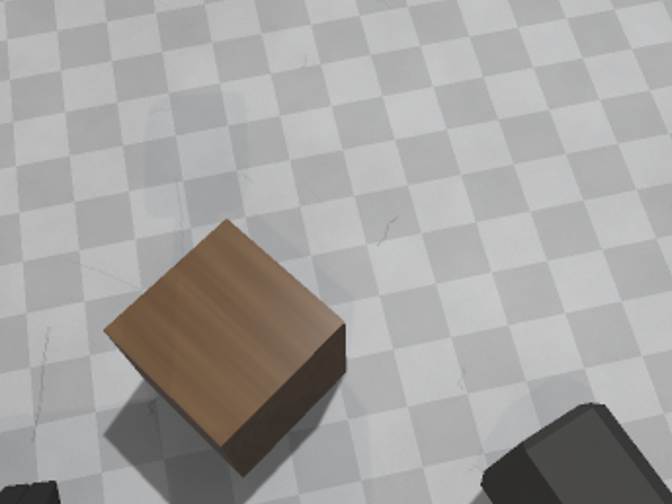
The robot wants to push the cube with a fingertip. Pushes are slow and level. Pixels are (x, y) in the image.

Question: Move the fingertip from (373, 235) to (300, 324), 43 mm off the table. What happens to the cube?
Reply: It slides, and turns clockwise by about 30° (seen from above).
